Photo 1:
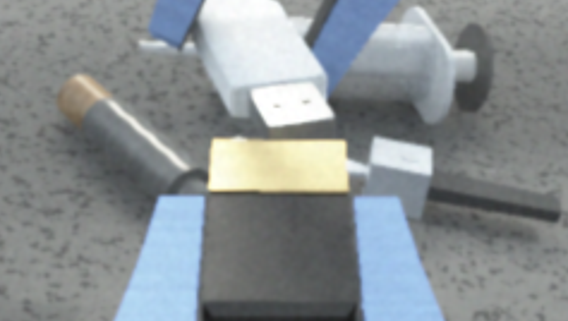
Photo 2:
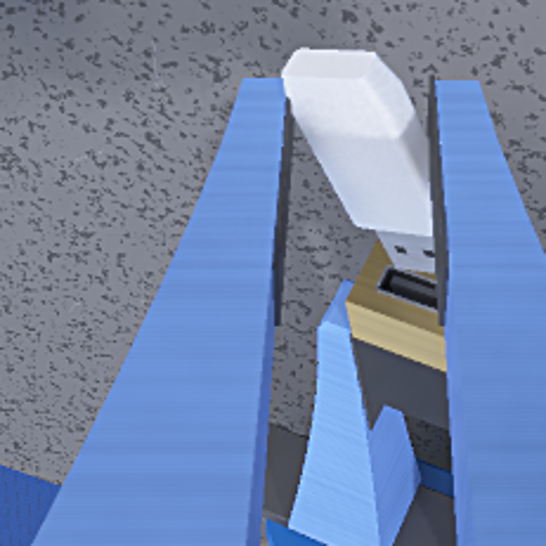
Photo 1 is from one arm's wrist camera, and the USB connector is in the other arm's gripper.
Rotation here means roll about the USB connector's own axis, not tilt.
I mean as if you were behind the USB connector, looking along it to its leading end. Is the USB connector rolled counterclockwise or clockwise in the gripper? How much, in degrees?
Clockwise, 26°
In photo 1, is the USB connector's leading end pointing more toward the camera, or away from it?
Toward
